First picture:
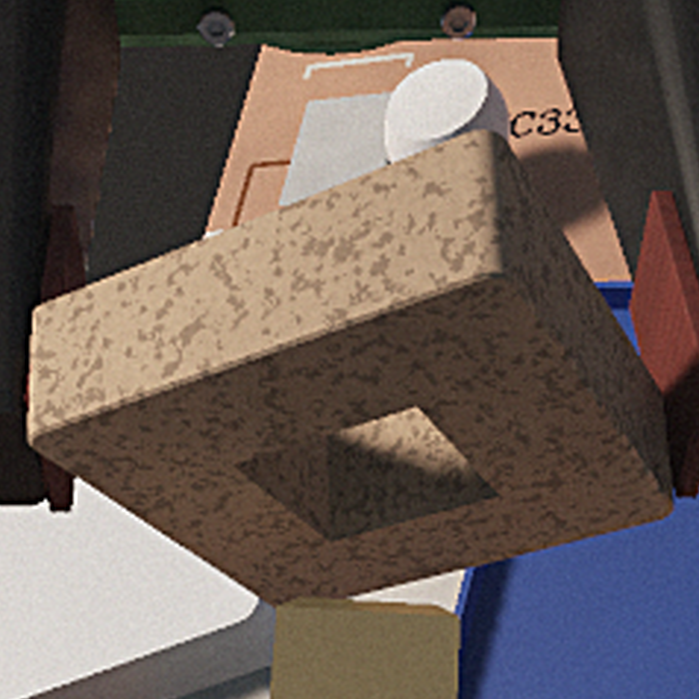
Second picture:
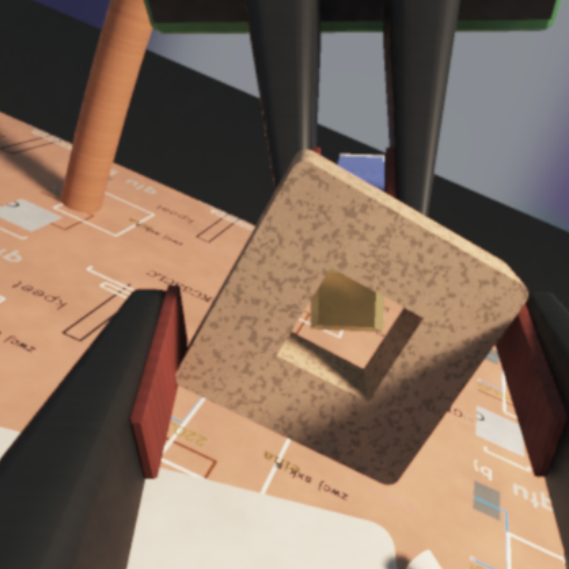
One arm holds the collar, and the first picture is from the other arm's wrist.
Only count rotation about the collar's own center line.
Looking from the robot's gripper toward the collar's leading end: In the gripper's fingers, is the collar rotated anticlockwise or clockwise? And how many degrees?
Clockwise, 29°
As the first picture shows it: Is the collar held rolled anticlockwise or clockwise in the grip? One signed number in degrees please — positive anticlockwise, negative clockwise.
29
